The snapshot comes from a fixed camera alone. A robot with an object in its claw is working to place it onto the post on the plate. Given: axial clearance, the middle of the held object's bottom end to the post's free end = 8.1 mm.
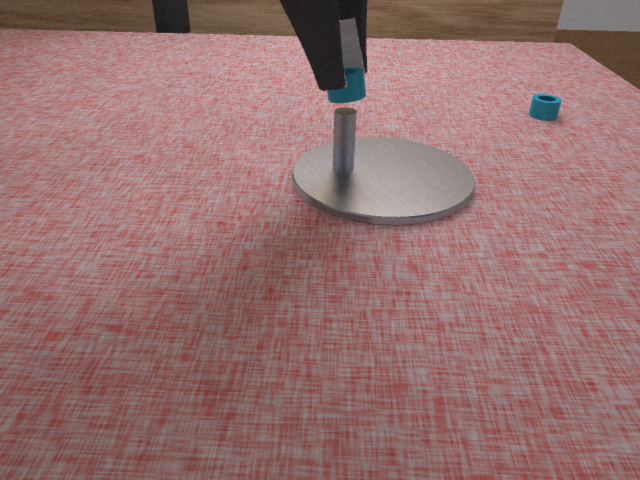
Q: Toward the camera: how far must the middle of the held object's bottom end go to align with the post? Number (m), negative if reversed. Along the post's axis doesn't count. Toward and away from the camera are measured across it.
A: 0.0015

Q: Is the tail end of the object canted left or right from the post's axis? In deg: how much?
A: left, 9.1°

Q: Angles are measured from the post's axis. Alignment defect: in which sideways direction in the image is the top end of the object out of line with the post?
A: Left

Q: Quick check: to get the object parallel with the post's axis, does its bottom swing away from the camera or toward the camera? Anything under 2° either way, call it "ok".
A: away

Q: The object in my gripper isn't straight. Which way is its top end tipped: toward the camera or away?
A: Away from the camera.
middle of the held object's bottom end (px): (347, 97)
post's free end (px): (345, 111)
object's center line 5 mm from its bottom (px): (346, 89)
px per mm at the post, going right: 1.6
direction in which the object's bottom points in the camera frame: [0.14, 0.86, 0.48]
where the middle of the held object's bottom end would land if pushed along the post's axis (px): (346, 110)
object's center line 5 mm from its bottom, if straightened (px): (347, 89)
